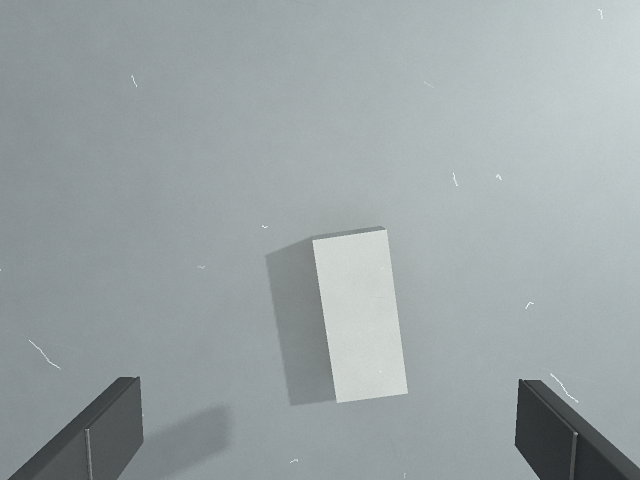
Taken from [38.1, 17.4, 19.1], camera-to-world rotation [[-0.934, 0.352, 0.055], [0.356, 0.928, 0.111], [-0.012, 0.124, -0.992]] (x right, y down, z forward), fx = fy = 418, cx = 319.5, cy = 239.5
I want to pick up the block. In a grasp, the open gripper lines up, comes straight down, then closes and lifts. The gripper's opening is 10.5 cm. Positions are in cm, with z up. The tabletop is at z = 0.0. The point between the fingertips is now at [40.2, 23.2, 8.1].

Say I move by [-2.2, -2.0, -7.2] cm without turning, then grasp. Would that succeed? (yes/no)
yes

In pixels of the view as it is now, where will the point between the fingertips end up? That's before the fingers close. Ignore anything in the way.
[358, 268]
